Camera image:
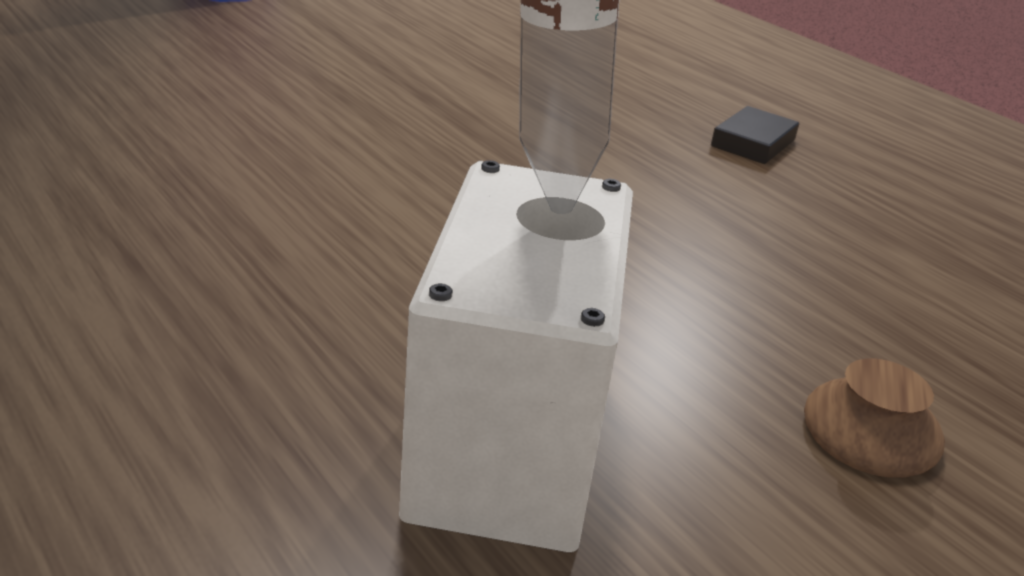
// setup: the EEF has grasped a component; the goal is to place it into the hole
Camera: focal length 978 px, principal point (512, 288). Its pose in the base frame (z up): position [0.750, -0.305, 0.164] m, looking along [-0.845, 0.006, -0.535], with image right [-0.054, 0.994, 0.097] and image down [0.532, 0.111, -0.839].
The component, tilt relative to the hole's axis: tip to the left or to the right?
right

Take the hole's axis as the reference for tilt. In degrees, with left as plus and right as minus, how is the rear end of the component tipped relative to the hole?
+5.0°

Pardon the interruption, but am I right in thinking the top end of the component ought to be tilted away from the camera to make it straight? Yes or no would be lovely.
Yes

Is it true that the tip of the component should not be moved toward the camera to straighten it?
No

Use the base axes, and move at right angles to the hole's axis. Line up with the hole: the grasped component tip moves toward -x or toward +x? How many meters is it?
0.000 m

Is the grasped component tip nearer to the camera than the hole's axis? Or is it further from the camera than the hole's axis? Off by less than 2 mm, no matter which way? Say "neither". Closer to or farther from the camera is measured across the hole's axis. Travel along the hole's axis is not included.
neither

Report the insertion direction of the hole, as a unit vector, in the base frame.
[0.00, 0.00, -1.00]

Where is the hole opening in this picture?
(560, 217)

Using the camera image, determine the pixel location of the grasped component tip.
(561, 208)

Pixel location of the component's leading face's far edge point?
(562, 203)

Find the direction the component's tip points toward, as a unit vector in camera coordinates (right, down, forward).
[-0.01, 0.83, 0.55]

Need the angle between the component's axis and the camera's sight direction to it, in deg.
61.1 degrees

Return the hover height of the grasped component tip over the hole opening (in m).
0.002 m

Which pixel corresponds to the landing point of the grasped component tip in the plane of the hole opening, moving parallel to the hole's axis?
(560, 217)

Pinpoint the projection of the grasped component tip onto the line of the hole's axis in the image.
(561, 209)
